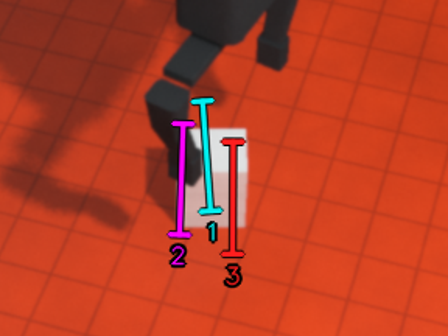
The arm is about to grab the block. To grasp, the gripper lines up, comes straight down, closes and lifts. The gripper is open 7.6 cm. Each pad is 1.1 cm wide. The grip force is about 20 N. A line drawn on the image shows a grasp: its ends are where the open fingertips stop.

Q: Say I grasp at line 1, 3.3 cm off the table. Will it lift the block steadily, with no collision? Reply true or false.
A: true
